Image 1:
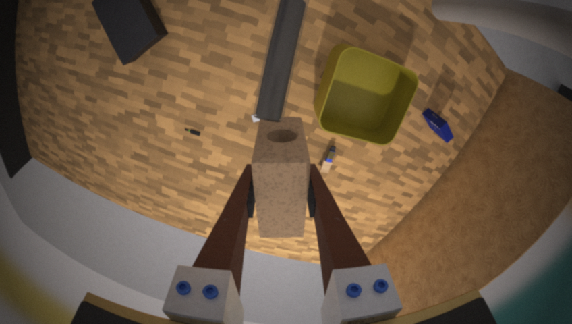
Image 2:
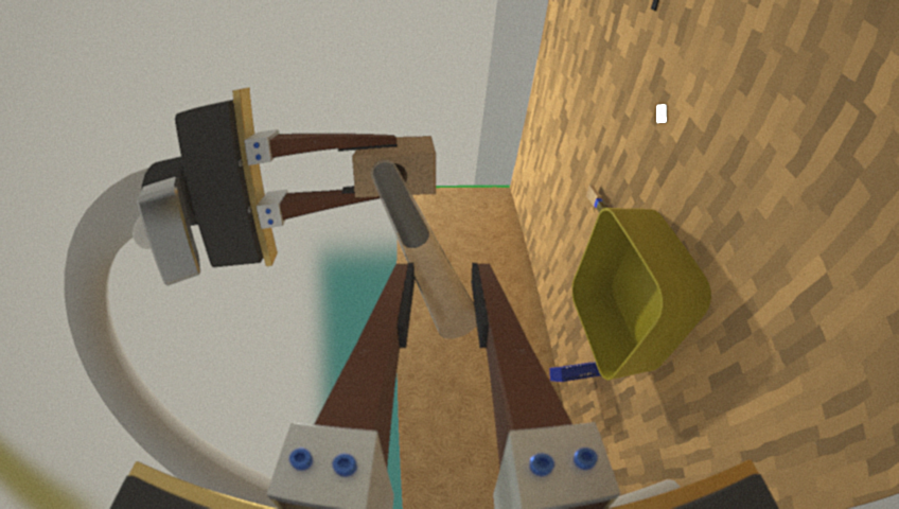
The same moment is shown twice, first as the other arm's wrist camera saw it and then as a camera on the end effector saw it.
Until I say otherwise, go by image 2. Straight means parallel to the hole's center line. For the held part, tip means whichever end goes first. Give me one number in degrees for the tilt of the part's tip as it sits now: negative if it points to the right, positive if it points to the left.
+19°
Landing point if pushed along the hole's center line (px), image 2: (384, 165)

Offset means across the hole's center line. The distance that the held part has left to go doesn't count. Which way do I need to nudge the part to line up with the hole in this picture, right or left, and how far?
Right, 7.0 mm
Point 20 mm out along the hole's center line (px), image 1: (281, 100)

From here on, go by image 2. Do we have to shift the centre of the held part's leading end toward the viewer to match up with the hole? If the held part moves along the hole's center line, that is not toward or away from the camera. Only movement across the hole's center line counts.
No

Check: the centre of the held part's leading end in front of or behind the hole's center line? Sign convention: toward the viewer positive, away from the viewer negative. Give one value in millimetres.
5.7
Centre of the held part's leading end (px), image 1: (267, 119)
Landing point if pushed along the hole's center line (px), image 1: (268, 138)
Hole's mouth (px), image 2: (394, 176)
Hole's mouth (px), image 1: (281, 134)
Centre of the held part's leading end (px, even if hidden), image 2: (383, 171)
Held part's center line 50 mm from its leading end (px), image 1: (287, 25)
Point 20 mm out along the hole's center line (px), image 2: (392, 187)
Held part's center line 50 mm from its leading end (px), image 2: (406, 218)

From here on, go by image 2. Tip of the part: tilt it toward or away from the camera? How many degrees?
Away, 8°

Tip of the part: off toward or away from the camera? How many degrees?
Toward, 8°
